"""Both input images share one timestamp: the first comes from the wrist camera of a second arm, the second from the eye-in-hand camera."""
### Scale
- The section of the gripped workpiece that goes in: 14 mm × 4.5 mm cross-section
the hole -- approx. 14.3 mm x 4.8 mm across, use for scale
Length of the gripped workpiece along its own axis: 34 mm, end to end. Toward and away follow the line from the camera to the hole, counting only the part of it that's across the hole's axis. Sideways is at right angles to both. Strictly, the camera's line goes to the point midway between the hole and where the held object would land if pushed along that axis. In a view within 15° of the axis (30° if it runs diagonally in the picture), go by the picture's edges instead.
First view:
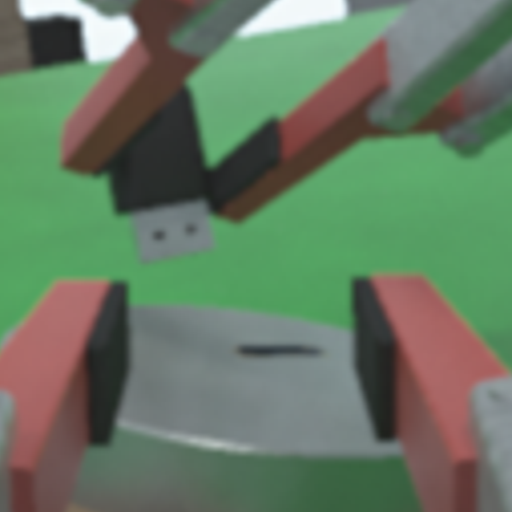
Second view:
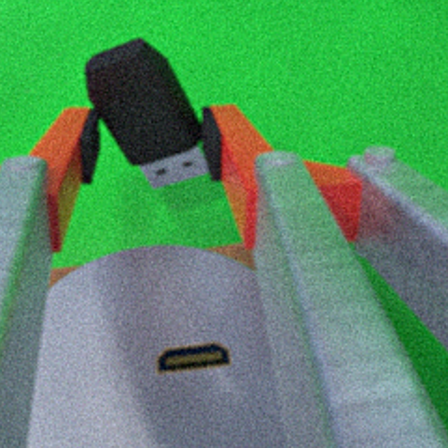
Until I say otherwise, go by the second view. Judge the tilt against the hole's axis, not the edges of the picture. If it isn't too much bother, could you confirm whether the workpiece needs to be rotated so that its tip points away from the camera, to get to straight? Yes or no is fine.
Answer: Yes

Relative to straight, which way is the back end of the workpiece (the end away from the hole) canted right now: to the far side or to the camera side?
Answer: Far side

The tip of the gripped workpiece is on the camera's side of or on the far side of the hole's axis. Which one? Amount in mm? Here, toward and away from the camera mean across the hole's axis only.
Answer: Far side, 37.7 mm

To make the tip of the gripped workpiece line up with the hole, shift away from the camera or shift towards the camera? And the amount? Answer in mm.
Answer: Towards, 37.7 mm

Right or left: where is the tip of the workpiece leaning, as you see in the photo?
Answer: right

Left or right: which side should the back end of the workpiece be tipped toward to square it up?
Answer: Right
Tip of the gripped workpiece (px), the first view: (175, 257)
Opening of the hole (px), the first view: (278, 350)
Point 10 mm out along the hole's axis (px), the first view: (287, 283)
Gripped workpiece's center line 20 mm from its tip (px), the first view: (152, 145)
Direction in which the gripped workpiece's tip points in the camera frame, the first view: [0.20, 0.98, -0.06]
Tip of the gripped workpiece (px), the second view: (182, 174)
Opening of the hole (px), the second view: (192, 357)
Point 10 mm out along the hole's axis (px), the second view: (183, 345)
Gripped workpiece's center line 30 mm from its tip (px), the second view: (122, 69)
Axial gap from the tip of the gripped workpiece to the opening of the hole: 4.6 mm
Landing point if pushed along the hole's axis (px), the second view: (186, 184)
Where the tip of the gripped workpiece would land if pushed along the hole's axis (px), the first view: (171, 283)

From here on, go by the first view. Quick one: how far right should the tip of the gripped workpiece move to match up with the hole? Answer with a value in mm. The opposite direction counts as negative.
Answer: 18.3

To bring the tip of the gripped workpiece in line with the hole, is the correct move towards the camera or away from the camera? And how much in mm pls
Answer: Towards, 36.3 mm

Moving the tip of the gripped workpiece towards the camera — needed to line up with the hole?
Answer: Yes

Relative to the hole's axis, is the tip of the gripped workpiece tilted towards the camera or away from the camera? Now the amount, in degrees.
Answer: Towards, 10°

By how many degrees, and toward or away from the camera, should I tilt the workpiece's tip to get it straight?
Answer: 10 degrees, away from the camera.
